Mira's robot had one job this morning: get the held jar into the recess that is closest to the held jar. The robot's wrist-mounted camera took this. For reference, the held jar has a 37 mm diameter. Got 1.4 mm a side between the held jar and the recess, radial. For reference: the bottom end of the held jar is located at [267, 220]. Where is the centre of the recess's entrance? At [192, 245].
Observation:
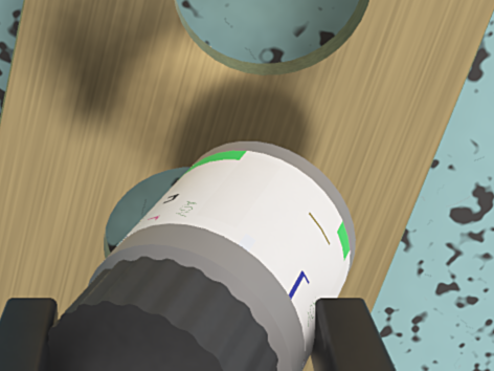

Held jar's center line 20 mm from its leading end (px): [229, 275]
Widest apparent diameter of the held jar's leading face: 167 px
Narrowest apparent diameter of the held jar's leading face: 131 px
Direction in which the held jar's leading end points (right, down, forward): [0.44, -0.33, 0.83]
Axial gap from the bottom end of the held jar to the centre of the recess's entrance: 0.0143 m
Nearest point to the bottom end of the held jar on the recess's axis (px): [194, 284]
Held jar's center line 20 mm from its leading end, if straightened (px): [279, 280]
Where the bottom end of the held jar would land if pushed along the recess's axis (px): [259, 185]

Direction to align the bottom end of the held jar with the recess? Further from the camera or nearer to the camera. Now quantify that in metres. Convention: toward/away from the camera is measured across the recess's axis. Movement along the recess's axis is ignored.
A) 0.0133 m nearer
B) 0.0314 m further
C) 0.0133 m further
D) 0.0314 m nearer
C

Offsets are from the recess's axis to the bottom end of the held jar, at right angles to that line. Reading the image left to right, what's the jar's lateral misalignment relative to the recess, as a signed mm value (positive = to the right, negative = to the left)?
+16.4 mm

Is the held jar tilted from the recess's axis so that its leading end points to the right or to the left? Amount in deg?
26.0 degrees right

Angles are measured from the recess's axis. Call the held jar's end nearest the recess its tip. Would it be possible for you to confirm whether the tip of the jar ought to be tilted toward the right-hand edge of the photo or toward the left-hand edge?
It ought to be tilted toward the left-hand edge.
